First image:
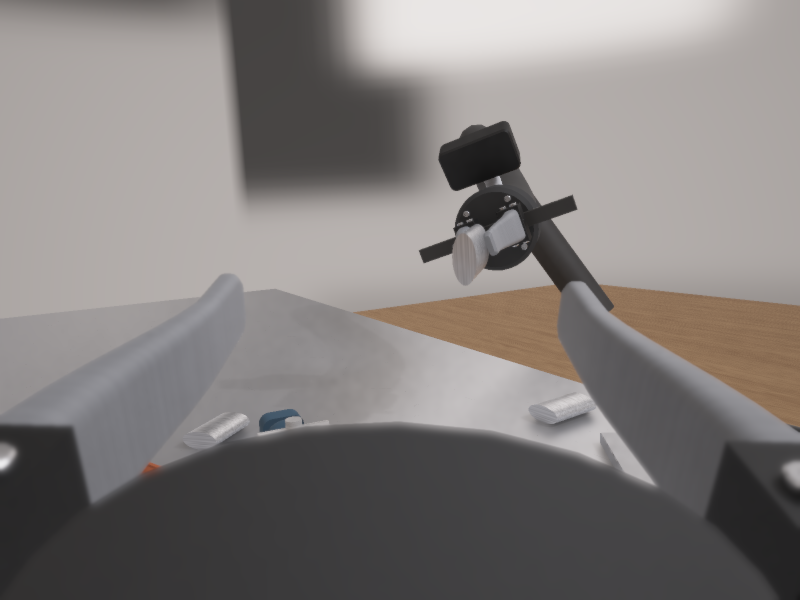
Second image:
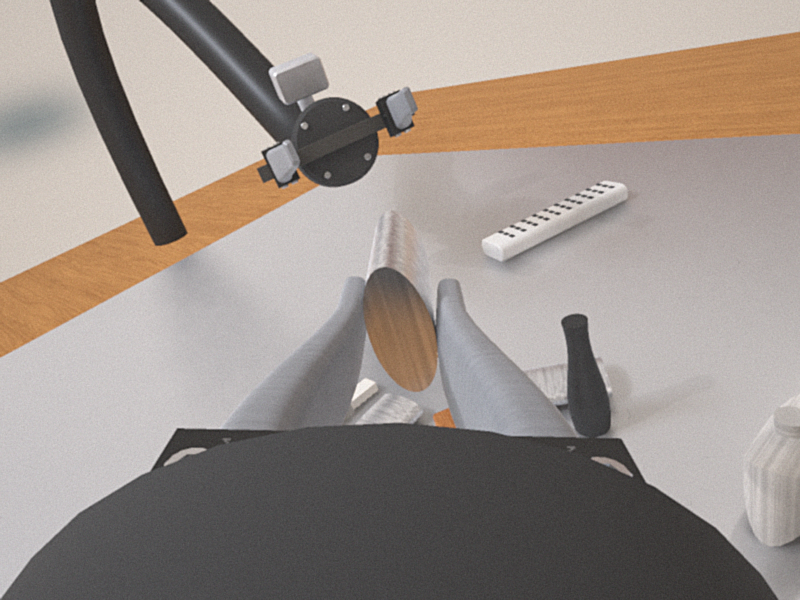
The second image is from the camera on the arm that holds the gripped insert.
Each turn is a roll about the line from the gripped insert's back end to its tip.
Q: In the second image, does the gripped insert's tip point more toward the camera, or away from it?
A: away
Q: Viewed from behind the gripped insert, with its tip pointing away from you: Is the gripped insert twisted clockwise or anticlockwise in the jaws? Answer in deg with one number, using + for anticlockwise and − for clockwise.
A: 17
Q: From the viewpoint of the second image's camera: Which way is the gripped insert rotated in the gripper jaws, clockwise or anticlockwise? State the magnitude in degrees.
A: anticlockwise, 17°
